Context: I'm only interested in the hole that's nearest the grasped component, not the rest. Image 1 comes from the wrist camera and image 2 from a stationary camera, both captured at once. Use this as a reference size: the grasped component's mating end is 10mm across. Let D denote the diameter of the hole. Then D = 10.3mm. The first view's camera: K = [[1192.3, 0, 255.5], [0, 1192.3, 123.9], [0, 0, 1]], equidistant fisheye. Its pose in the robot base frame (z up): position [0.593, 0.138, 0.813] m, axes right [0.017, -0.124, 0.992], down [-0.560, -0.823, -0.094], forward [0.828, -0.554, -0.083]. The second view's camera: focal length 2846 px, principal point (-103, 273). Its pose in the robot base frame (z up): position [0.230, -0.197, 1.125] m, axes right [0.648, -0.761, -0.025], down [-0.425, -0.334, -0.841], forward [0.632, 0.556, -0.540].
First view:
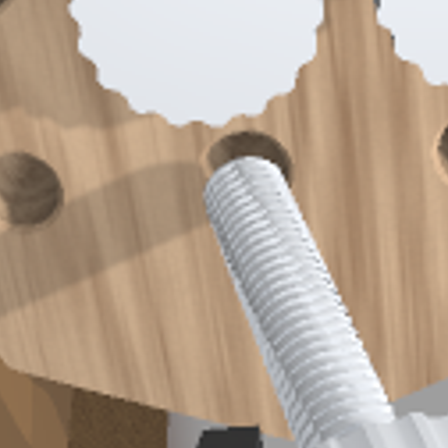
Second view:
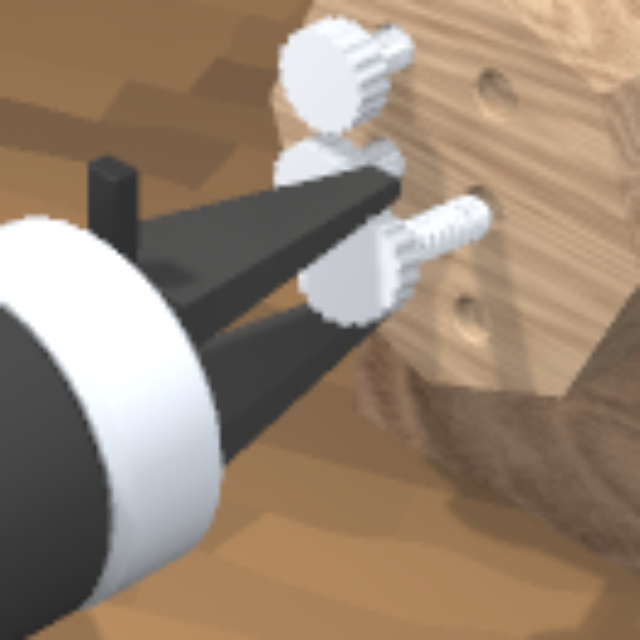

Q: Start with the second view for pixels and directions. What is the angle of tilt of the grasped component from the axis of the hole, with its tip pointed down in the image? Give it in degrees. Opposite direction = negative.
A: 3
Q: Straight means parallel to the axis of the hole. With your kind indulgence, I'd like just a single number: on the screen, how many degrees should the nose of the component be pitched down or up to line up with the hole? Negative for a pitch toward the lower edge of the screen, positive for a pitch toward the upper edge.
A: +3°
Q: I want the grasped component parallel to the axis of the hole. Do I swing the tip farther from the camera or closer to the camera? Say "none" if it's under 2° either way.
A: closer
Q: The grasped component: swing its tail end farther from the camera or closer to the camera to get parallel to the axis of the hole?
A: farther
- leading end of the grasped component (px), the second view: (471, 217)
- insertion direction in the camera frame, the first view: [0.04, -0.41, 0.91]
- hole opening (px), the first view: (245, 173)
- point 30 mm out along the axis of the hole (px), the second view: (389, 260)
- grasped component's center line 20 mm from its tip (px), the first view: (290, 301)
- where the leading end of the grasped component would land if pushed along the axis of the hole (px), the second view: (483, 211)
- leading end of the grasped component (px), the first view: (242, 189)
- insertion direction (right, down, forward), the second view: [0.77, -0.36, 0.52]
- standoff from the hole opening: 4.1 mm
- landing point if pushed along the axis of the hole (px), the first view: (244, 174)
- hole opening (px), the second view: (483, 210)
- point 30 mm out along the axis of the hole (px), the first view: (231, 307)
